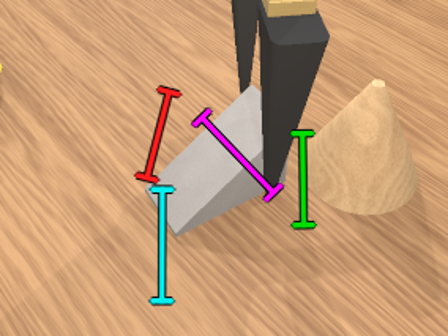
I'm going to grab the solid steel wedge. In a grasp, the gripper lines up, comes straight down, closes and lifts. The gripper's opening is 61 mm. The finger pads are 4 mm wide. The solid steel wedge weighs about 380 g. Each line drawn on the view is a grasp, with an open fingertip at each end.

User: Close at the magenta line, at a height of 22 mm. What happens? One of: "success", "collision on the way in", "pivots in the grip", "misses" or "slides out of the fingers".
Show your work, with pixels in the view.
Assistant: Open fingertips: (201, 117) and (273, 192)
Way in: clear.
The fingers overlap it by 9 mm from their tips.
Width at the pads: 32 mm
Once gripped, the pads press on it head-on.
Weight: about 380 g
Center of mass: (231, 160), 1 mm horizontally from the middle of where it's gripped
The pads can hold that.
Answer: success
